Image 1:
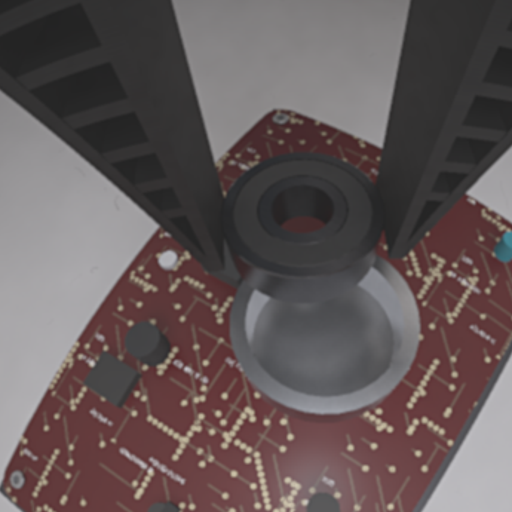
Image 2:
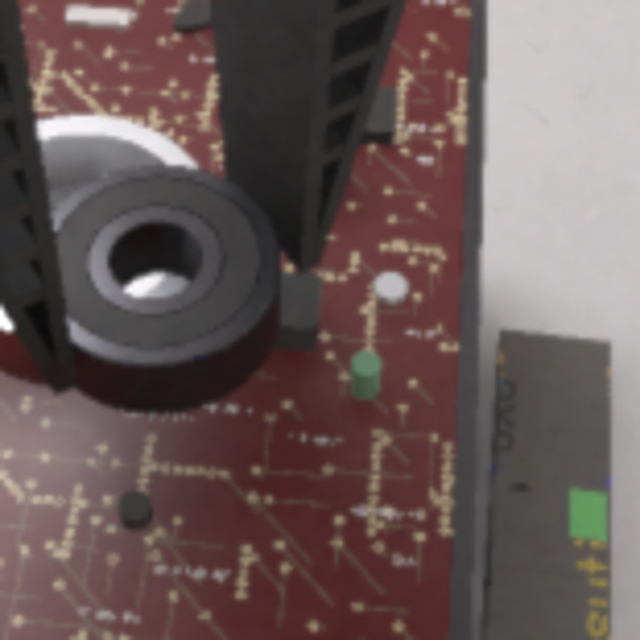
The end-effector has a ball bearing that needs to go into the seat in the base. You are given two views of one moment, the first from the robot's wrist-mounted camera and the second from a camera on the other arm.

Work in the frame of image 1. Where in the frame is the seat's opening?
(325, 319)
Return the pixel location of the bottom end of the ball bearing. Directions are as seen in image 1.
(303, 238)
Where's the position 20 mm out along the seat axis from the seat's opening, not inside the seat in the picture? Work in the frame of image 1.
(330, 270)
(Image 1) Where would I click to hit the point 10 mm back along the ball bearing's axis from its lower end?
(302, 210)
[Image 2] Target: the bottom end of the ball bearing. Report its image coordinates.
(160, 311)
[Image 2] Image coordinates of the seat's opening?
(74, 220)
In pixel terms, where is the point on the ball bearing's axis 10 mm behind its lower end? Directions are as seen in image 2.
(155, 262)
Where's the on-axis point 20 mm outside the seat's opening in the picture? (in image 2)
(56, 116)
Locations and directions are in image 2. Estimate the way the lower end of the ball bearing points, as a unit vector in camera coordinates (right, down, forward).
[0.01, 0.63, 0.78]
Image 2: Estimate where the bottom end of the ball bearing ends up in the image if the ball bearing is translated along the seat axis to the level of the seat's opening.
(160, 312)
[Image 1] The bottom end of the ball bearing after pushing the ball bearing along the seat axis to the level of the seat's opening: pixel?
(303, 239)
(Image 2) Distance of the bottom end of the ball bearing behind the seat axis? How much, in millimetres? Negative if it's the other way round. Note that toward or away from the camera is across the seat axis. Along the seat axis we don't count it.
-16
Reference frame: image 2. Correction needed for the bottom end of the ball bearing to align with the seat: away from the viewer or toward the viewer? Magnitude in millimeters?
Away, 16 mm
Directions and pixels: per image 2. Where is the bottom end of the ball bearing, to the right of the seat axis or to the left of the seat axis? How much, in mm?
Right, 9 mm
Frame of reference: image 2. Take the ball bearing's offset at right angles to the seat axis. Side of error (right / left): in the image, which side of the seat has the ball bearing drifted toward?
Right
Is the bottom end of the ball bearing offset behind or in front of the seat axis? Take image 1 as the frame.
Behind
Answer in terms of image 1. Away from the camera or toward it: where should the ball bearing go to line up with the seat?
Toward it
